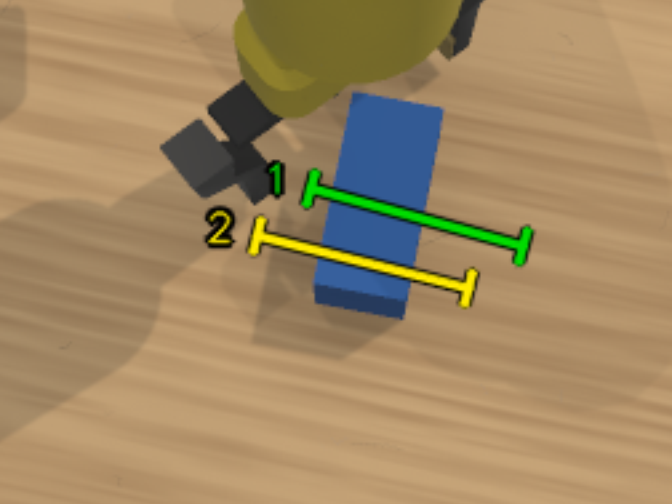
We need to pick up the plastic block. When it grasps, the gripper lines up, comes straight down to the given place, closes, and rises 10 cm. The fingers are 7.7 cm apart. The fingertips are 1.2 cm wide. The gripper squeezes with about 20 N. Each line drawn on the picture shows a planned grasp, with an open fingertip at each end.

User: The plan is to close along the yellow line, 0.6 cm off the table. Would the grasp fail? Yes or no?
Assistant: No
